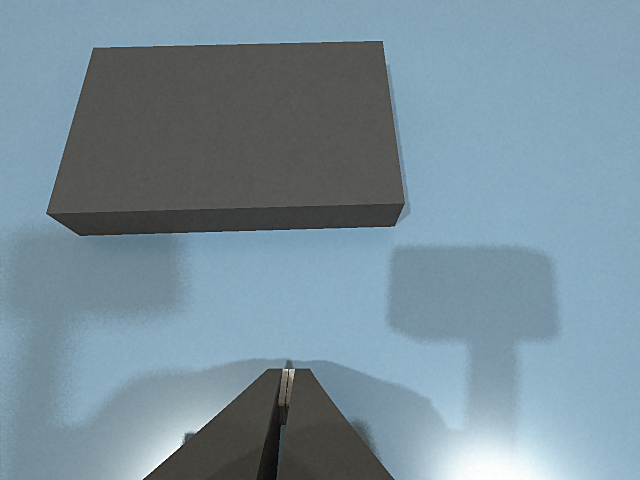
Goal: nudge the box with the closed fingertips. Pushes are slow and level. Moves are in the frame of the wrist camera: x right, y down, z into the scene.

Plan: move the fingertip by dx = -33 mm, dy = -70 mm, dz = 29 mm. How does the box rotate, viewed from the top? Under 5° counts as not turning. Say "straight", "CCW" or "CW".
CW

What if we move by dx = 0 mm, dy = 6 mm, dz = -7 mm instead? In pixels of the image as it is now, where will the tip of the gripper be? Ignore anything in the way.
[287, 406]

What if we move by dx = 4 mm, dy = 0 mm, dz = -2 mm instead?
[300, 380]

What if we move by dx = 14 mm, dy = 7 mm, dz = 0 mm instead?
[333, 400]
